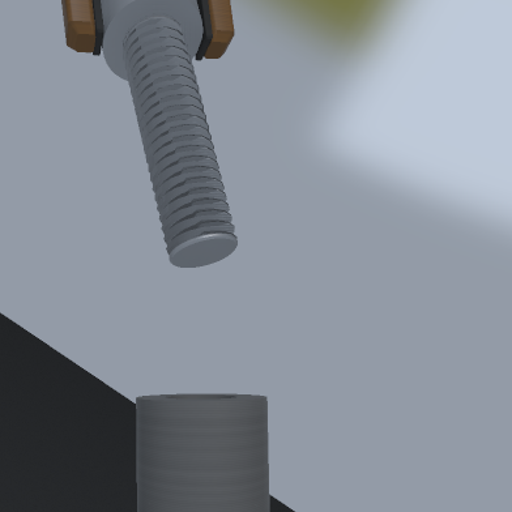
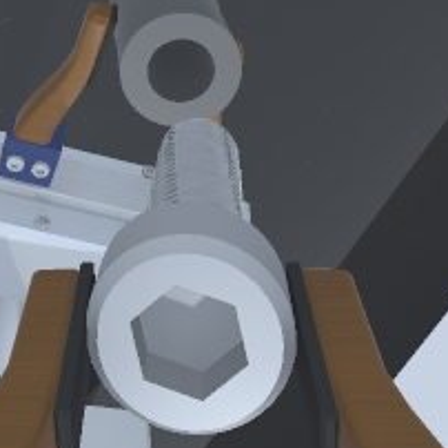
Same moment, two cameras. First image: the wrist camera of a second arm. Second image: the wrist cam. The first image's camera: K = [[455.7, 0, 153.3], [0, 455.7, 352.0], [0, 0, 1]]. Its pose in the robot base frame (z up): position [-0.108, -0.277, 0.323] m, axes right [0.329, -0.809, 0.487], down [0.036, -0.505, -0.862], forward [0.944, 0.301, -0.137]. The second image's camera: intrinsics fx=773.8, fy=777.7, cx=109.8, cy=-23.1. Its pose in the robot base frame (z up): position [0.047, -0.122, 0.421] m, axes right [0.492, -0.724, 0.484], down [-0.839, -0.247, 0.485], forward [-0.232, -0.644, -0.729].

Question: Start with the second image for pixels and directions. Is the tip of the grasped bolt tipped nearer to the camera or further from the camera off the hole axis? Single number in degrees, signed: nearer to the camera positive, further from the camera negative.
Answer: -12.8
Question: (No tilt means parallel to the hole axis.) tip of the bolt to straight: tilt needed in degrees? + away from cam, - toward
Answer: -12.8°
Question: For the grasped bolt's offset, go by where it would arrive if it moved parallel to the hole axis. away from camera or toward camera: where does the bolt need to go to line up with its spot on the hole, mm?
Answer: toward camera, 4.3 mm
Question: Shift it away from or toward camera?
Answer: Toward
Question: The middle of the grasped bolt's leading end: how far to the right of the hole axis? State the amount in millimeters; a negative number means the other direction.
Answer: -1.4
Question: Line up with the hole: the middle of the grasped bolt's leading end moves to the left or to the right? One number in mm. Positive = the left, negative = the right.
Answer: -1.4
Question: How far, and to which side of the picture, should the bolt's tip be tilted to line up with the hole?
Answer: 5.8° to the left
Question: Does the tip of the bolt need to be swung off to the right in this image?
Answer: No.
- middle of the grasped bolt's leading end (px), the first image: [203, 254]
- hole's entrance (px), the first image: [200, 396]
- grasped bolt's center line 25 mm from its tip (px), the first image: [179, 154]
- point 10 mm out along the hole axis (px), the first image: [200, 352]
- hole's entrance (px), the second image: [181, 71]
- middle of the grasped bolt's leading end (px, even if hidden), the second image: [198, 154]
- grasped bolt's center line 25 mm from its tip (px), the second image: [196, 202]
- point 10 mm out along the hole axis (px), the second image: [186, 88]
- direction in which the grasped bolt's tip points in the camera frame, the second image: [0.13, -0.10, 0.99]
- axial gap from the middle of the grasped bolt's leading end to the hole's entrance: 31.6 mm
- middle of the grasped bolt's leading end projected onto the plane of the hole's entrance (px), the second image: [180, 88]
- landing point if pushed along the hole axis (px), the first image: [206, 398]
